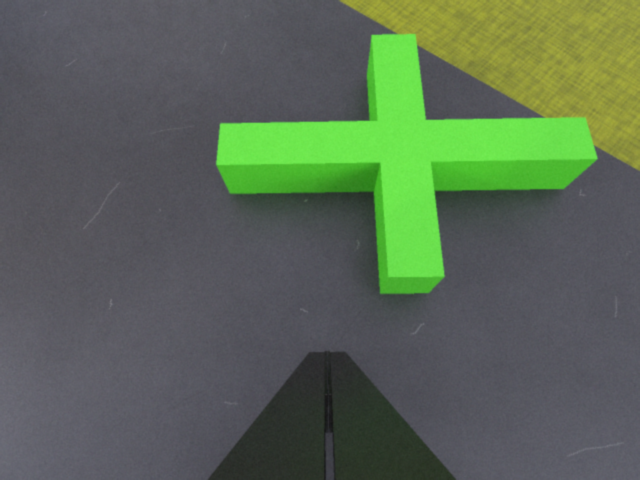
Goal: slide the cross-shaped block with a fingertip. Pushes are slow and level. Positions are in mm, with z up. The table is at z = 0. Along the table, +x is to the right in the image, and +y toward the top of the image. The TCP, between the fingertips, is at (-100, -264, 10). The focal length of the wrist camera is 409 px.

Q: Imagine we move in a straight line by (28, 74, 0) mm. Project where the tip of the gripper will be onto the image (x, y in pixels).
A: (393, 179)

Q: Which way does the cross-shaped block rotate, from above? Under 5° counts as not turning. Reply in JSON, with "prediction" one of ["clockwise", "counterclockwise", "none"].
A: {"prediction": "counterclockwise"}
